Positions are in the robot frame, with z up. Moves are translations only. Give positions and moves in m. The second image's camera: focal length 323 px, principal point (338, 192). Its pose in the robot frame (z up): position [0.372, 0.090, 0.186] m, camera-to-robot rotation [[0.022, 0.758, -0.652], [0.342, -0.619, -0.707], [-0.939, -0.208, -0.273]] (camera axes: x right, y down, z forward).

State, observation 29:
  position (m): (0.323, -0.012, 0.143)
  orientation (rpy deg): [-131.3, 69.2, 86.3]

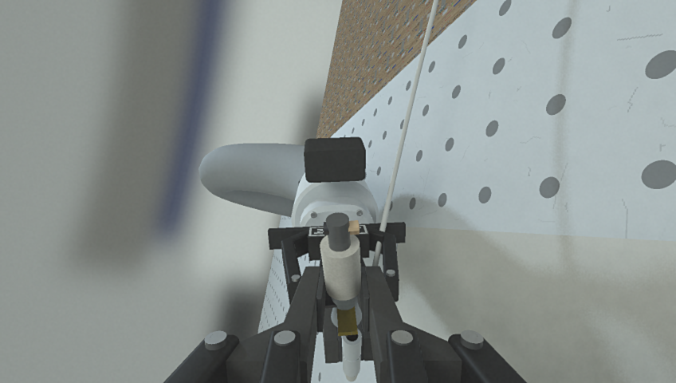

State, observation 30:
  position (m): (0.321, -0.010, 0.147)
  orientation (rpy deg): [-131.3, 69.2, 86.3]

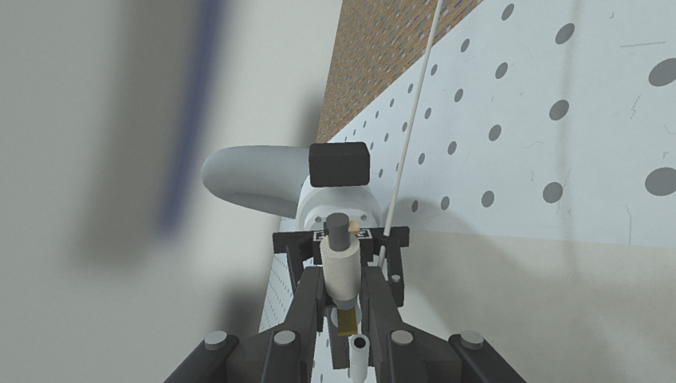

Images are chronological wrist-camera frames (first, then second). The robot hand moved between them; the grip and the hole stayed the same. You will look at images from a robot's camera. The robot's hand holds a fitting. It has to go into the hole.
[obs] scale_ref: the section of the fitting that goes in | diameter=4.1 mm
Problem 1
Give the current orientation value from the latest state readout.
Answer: [-131.3, 69.2, 86.3]

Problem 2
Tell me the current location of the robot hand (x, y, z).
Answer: (0.321, -0.010, 0.147)
